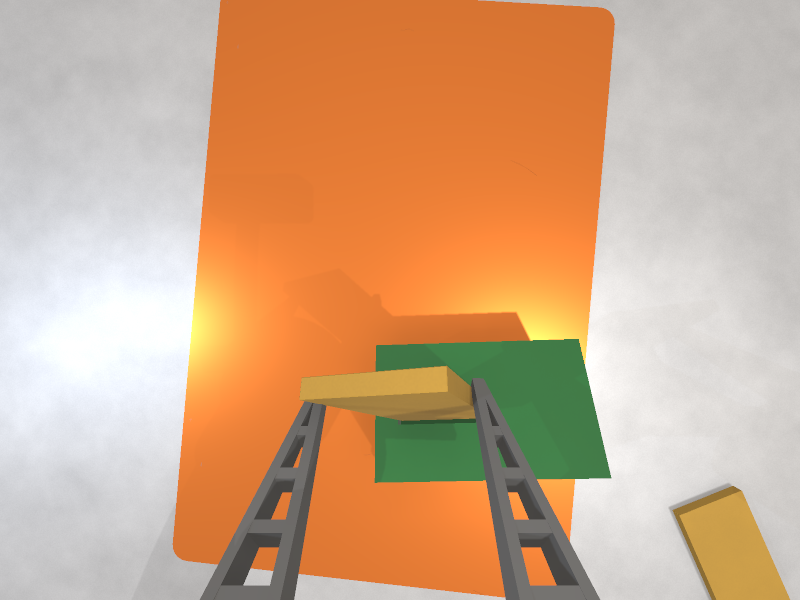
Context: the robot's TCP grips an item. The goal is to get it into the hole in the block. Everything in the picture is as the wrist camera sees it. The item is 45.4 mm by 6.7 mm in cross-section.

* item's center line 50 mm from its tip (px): (412, 400)
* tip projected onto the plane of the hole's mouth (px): (443, 414)
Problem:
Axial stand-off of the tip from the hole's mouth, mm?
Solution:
Can't tell exactly from nearly end-on: probably 0 to 13 mm. A side view would help.
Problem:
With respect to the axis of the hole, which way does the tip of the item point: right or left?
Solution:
right
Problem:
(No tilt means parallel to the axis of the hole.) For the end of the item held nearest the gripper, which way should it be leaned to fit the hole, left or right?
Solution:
right
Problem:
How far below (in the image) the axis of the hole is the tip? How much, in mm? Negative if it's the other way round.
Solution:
-0.1
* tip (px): (444, 412)
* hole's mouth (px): (443, 414)
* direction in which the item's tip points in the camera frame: [0.35, 0.37, 0.86]
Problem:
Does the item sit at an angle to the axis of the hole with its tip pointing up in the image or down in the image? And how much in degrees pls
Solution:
up, 1 degree
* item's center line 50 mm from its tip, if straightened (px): (454, 397)
